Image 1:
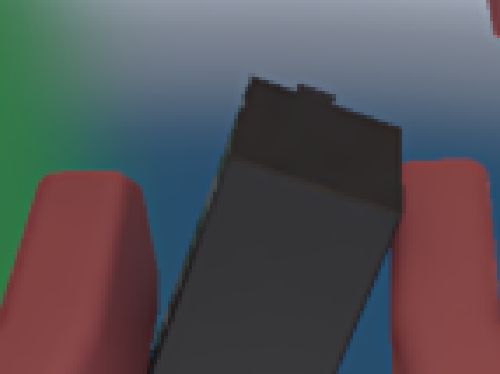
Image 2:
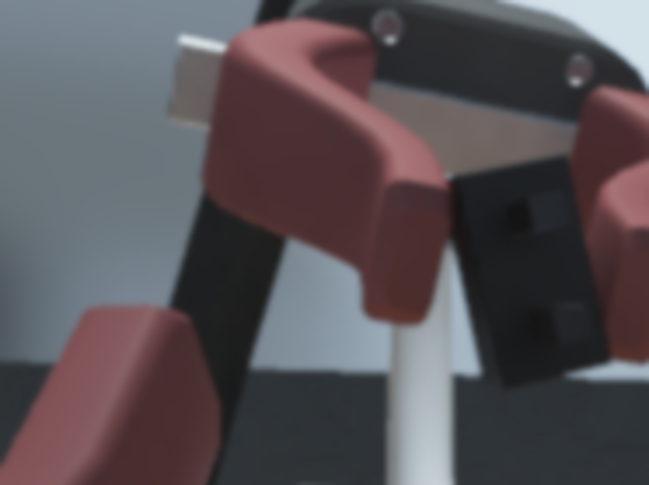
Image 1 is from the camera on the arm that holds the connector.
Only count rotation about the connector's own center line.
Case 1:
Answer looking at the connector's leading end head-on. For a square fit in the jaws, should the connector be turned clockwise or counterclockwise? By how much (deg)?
23° clockwise
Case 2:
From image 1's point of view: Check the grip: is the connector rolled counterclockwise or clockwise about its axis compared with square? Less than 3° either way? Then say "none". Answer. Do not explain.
clockwise
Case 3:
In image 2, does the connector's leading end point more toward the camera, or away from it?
toward
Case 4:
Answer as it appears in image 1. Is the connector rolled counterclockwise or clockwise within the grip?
clockwise
